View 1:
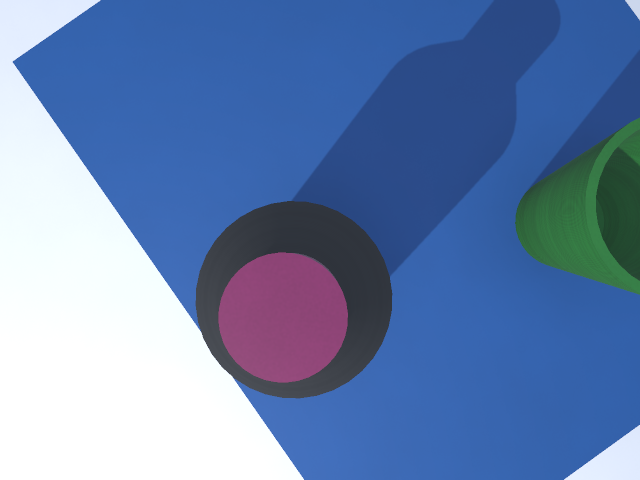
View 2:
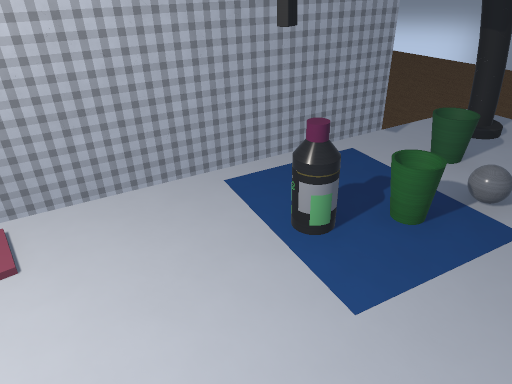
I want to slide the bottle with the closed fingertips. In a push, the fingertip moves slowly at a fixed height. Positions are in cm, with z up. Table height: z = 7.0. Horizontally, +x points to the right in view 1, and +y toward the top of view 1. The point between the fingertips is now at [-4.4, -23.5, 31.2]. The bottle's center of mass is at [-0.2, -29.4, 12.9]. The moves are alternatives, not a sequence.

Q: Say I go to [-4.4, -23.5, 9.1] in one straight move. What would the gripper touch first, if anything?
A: Nothing

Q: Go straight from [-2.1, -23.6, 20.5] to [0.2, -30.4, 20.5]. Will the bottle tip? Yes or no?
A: Yes
